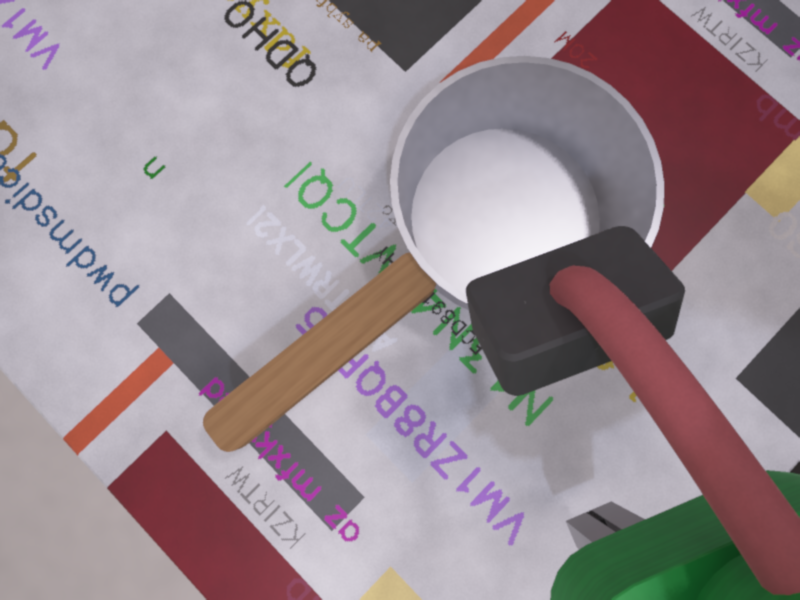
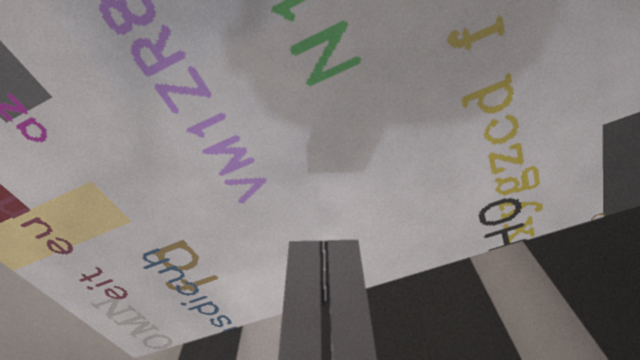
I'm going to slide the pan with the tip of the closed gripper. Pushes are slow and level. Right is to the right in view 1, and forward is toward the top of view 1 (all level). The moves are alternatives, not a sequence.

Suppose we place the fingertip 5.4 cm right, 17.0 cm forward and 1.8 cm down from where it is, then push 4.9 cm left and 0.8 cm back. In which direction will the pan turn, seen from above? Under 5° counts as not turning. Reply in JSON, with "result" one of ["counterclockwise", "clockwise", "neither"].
{"result": "neither"}

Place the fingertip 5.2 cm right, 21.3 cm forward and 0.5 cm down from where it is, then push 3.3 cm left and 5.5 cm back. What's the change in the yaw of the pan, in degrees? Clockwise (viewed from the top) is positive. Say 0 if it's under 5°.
18

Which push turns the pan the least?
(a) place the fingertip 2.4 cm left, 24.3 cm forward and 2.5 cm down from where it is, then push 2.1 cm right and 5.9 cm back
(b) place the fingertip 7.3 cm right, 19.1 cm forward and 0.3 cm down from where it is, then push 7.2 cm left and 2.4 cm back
(b)
